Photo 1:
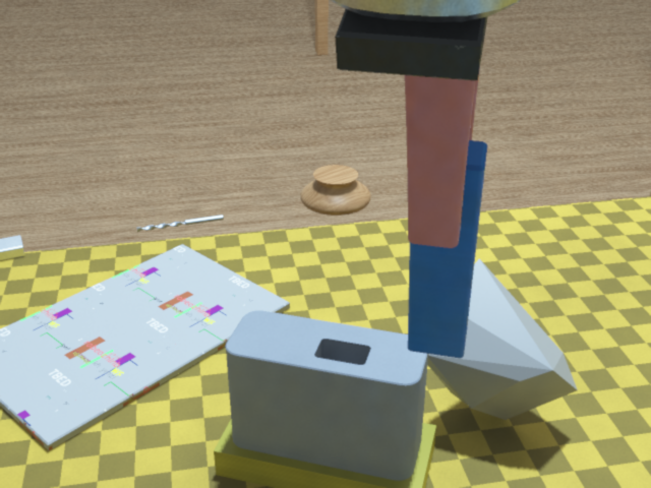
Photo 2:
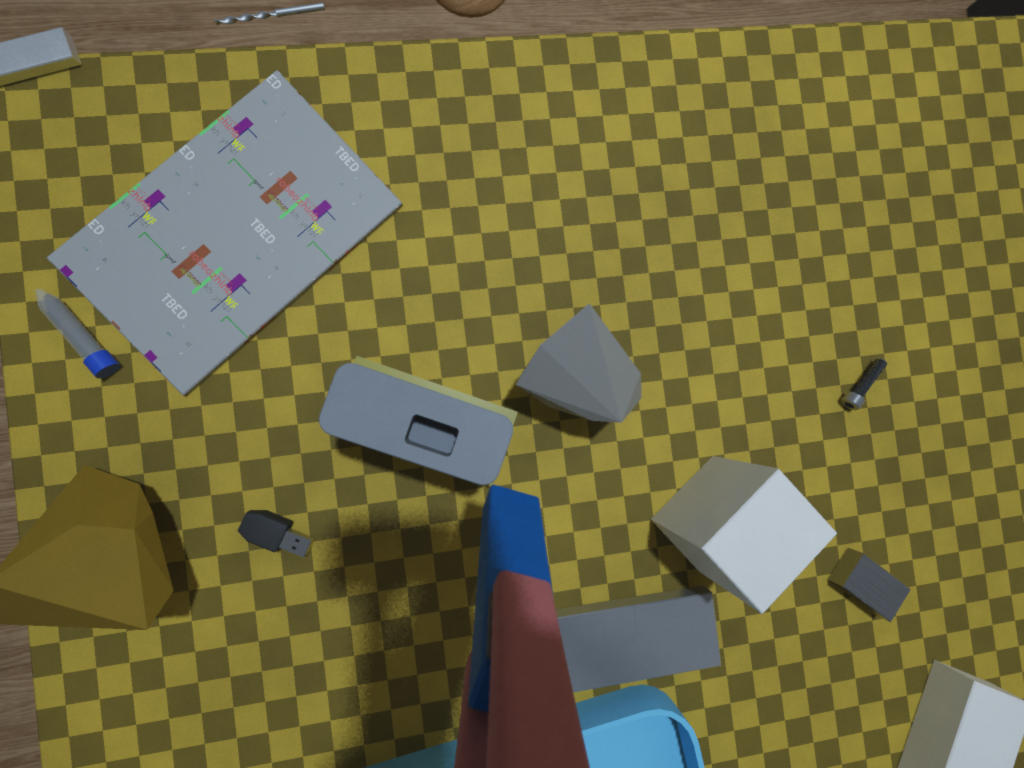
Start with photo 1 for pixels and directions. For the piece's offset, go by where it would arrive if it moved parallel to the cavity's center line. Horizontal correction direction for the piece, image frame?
left
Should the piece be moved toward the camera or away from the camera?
away from the camera
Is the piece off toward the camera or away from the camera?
toward the camera
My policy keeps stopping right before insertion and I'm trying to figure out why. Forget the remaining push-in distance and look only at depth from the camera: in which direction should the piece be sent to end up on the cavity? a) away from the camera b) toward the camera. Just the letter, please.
a
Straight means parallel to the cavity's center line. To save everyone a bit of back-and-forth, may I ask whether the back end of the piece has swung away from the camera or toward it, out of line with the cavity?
Toward
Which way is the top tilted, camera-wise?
Toward the camera.
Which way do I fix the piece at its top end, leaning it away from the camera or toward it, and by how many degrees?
Away from the camera, 18°
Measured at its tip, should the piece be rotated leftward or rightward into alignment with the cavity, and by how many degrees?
Leftward, 2°
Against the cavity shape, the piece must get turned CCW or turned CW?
CW
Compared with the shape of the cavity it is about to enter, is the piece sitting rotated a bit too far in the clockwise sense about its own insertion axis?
No
